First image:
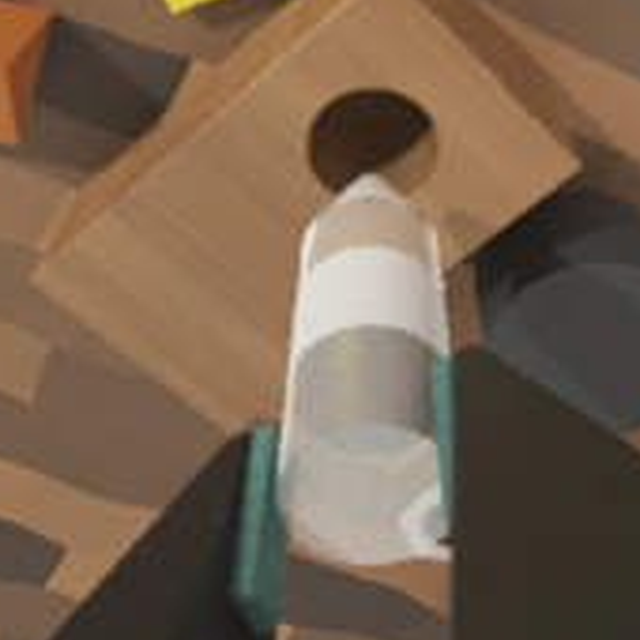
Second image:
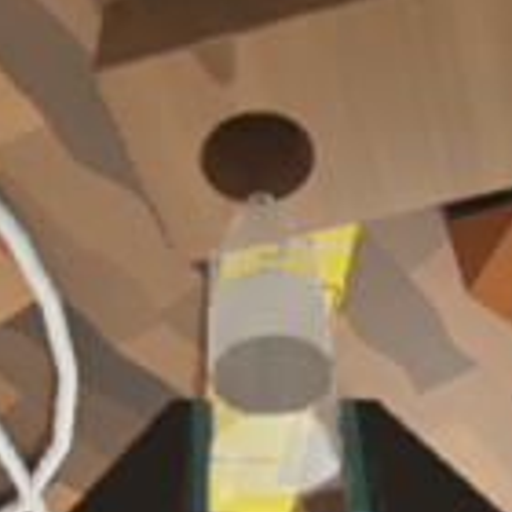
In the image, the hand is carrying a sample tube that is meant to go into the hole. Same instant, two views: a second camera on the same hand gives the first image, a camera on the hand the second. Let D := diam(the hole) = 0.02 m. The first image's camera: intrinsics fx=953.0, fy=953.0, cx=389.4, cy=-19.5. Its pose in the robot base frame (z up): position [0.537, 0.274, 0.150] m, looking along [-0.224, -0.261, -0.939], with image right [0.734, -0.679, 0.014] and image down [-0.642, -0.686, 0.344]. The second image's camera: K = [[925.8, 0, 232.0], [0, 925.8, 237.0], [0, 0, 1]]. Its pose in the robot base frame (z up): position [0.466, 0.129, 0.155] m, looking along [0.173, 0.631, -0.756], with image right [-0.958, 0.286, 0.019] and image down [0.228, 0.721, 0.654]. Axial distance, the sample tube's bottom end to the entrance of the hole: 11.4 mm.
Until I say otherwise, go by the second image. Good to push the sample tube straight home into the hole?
Yes. It's lined up and straight, so slide it straight in.
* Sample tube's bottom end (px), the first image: [371, 187]
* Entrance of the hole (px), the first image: [372, 147]
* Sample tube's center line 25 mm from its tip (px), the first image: [370, 308]
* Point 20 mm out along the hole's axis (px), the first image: [372, 226]
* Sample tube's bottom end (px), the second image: [260, 202]
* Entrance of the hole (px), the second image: [257, 159]
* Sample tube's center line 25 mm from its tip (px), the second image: [267, 310]
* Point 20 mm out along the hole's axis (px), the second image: [262, 234]
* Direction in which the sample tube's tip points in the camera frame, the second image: [-0.02, -0.65, 0.76]
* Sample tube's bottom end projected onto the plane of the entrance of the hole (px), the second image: [257, 161]
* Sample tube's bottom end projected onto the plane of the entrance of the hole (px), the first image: [371, 145]
